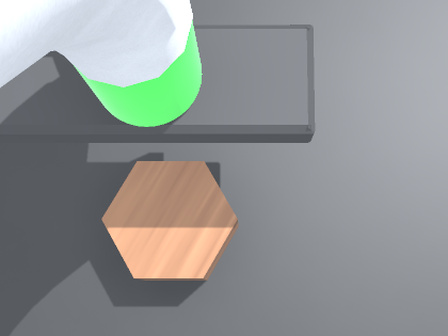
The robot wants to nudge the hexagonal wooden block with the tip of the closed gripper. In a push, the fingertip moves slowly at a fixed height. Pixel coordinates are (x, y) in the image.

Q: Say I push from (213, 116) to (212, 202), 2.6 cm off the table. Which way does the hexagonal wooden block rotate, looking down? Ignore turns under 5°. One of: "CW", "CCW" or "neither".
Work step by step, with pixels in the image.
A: In the image, it goes mostly down.
The center of mass is at (173, 222).
The push's line passes right of the center of mass.
Pushing down, right of the center of mass, turns it clockwise.
Answer: CW
